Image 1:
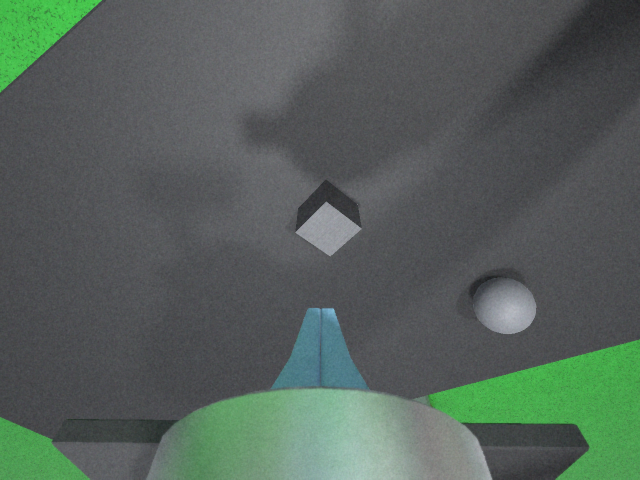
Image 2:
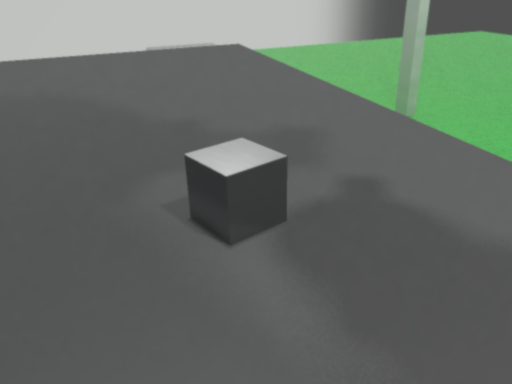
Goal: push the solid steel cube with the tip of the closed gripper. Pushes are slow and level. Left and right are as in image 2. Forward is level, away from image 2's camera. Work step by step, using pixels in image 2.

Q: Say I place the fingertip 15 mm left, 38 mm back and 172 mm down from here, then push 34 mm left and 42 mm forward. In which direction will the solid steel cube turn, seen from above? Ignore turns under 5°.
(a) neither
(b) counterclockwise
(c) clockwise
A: Center of mass: (236, 188)
Path: (323, 254) to (251, 212)
Looking along the push, its line passes 6 mm right of the center of mass.
Pushing on the right turns it counterclockwise.
Answer: b
